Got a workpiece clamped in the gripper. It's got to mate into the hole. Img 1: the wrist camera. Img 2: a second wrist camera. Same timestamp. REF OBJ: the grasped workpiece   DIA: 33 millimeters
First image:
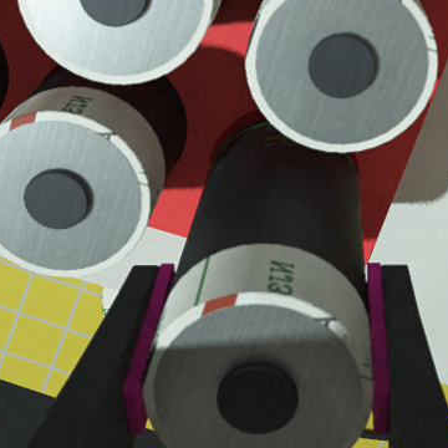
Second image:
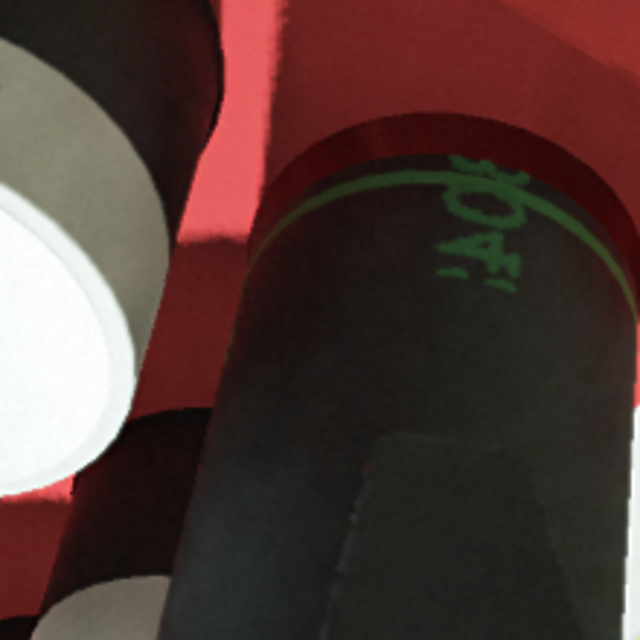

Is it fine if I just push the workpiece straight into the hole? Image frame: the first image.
Yes. It's lined up and straight, so push it straight in.
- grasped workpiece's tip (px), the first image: [283, 186]
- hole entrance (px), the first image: [283, 176]
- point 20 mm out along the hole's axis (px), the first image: [276, 224]
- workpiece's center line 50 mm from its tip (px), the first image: [264, 342]
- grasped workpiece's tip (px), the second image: [440, 314]
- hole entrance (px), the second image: [445, 281]
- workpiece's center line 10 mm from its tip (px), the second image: [428, 399]
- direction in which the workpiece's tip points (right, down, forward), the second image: [0.12, -0.79, 0.59]
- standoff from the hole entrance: 4.5 mm
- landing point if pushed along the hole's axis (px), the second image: [445, 278]
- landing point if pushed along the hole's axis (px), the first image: [284, 176]
